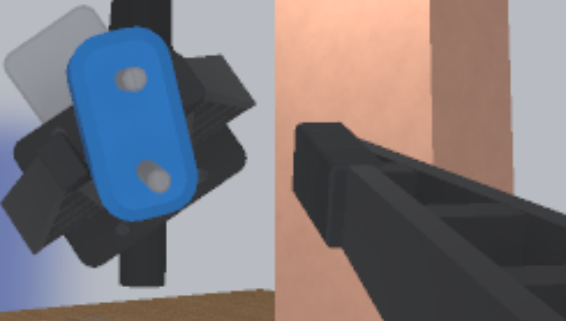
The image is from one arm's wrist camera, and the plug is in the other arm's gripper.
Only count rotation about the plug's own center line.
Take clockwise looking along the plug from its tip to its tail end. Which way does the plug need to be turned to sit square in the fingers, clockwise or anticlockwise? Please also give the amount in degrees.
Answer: anticlockwise, 20°
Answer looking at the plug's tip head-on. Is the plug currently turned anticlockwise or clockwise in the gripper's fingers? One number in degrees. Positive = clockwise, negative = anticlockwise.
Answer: 20
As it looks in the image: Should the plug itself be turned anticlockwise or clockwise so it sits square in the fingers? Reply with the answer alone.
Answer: anticlockwise
